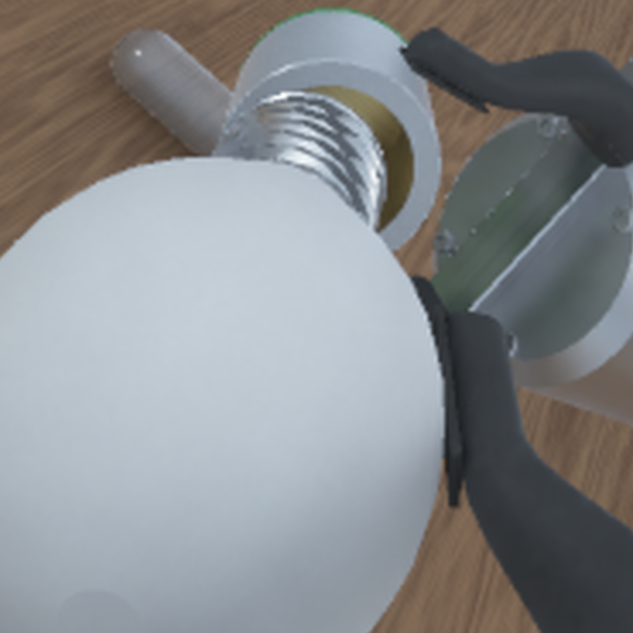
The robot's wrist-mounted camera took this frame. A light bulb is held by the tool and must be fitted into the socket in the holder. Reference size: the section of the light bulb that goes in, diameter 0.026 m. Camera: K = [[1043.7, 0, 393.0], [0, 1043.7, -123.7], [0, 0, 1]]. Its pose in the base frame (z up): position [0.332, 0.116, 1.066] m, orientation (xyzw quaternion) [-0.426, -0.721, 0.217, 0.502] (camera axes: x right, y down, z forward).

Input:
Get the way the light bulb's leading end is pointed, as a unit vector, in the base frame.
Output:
[-0.97, 0.11, -0.22]
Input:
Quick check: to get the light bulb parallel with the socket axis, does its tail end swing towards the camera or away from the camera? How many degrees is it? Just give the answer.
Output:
Towards, 1.5°
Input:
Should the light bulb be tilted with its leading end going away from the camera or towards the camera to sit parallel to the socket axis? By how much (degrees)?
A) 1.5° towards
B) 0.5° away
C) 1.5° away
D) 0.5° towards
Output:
C
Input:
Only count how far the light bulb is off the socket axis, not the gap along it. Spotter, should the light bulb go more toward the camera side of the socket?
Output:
No
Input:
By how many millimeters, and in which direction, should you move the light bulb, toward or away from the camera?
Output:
1.7 mm away from the camera
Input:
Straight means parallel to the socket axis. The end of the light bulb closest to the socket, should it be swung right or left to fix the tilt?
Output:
It should be swung left.
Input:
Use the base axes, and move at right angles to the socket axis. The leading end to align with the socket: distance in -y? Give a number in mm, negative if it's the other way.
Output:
-4.1
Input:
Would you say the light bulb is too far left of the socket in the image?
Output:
Yes
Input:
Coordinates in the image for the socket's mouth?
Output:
(328,168)
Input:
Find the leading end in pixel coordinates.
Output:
(304,168)
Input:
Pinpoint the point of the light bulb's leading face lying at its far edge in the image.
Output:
(298,239)
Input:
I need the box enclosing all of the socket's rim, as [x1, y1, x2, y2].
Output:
[242, 85, 414, 248]
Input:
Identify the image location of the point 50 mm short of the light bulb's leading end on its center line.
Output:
(212,375)
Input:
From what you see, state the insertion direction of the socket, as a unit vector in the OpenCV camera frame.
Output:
[-0.04, -0.15, 0.99]
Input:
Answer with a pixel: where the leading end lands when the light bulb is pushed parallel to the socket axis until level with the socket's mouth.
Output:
(305,156)
